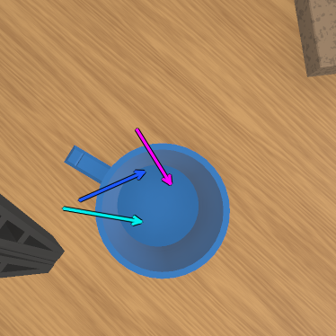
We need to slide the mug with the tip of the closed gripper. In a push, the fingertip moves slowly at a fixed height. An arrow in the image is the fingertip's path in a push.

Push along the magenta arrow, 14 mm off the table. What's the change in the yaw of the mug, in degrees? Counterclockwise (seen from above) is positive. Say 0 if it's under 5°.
-16
